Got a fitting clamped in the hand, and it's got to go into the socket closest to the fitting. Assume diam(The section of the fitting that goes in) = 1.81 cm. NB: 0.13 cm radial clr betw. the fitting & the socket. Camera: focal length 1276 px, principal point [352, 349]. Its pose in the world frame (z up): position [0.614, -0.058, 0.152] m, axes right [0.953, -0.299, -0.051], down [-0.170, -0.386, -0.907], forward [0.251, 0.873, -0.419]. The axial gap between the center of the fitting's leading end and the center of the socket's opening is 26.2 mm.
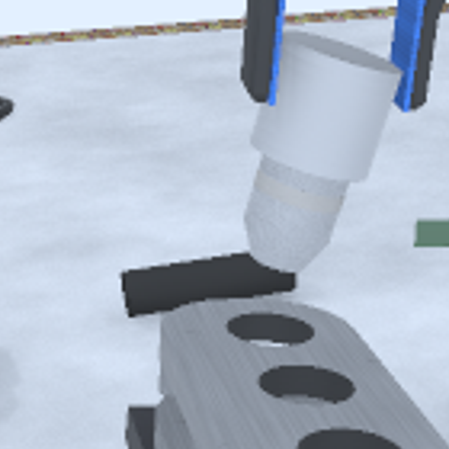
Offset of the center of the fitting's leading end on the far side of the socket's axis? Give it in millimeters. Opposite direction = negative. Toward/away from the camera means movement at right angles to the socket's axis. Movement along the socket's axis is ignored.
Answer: 1
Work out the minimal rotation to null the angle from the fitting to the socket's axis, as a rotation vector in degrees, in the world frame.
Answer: [-3, -11, 0]
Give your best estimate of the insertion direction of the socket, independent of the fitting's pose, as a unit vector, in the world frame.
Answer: [-0.17, 0.00, -0.99]
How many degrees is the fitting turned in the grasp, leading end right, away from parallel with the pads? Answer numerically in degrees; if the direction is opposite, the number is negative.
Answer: -11.5
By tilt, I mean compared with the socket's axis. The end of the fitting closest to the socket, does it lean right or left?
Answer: It leans left.
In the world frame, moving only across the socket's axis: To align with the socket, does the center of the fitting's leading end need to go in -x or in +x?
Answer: +x
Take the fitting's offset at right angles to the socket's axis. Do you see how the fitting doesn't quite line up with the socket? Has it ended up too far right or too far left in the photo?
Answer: It's ended up too far left.
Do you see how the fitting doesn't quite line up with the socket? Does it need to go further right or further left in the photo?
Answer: It needs to go further right.
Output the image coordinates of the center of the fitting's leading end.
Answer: [276, 260]
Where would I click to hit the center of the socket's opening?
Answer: [306, 384]
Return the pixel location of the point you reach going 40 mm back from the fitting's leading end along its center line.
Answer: [336, 71]
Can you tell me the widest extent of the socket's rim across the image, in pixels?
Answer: 97 px
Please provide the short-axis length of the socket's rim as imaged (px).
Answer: 39 px
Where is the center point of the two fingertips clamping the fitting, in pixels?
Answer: [331, 100]
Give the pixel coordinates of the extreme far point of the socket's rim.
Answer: [307, 365]
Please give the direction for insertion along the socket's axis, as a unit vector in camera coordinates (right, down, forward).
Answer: [-0.11, 0.92, 0.37]
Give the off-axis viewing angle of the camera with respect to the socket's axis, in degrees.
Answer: 66.4°
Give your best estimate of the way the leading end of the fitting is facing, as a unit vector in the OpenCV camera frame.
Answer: [-0.31, 0.89, 0.34]
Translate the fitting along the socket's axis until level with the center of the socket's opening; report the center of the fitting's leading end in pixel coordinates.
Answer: [266, 378]
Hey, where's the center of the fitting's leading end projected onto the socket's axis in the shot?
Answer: [318, 266]
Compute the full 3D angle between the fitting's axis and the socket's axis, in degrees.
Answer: 11.7°
